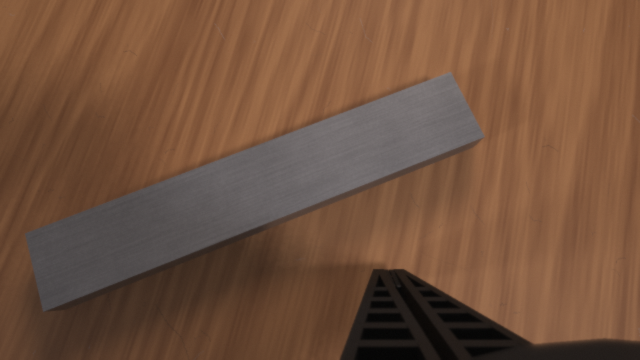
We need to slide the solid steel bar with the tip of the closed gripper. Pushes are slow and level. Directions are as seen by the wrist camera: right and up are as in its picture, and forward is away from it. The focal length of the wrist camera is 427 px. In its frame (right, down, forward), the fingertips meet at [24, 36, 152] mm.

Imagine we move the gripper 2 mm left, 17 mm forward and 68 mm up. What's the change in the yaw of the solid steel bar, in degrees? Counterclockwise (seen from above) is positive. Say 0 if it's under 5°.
21
